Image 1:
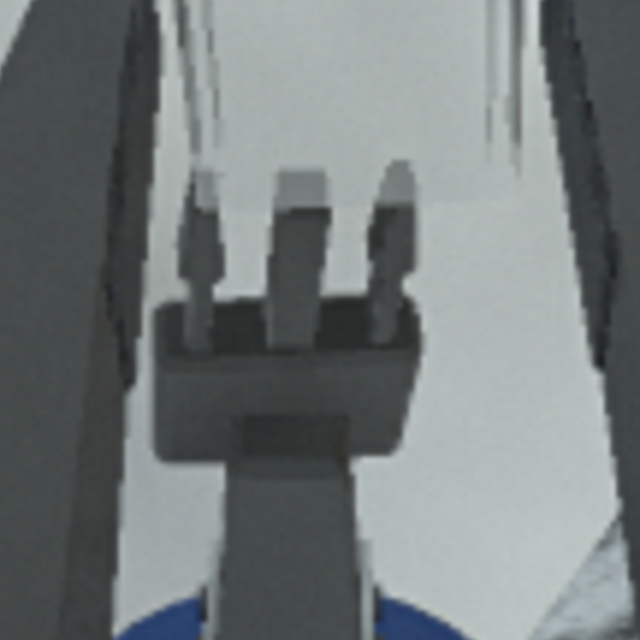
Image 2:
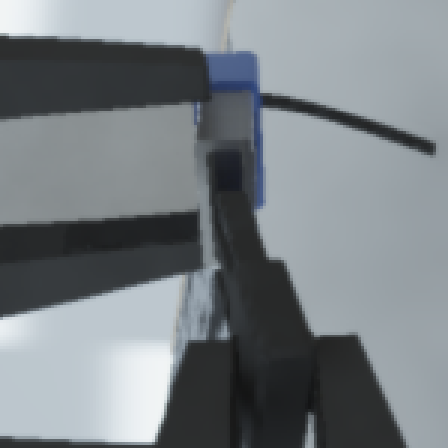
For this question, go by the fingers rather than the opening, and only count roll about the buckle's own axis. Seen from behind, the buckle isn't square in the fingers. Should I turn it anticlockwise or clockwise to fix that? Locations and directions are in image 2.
anticlockwise
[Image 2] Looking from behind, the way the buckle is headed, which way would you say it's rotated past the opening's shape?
Clockwise.
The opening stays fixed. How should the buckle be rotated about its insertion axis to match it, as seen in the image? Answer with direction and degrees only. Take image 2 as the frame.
counterclockwise 5 degrees
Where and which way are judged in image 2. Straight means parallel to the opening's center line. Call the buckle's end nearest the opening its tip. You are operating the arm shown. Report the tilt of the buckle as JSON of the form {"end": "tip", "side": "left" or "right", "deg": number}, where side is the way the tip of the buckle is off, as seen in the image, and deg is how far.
{"end": "tip", "side": "left", "deg": 11}
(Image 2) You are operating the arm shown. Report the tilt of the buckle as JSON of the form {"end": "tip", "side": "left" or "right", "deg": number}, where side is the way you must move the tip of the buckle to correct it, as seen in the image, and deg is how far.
{"end": "tip", "side": "right", "deg": 11}
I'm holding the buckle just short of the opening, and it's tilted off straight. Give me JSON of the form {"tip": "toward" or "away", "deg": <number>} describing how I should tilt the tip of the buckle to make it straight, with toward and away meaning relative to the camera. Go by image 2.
{"tip": "away", "deg": 6}
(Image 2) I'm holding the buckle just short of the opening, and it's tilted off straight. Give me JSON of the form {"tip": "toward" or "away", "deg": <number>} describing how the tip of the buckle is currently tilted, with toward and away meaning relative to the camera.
{"tip": "toward", "deg": 6}
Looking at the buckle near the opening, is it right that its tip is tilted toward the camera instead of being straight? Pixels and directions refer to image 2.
Yes
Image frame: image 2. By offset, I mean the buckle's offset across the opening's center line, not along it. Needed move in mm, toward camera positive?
4.0 mm
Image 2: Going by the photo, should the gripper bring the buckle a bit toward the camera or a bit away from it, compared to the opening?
A bit toward the camera, 4.0 mm.
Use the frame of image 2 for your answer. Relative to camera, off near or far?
Far
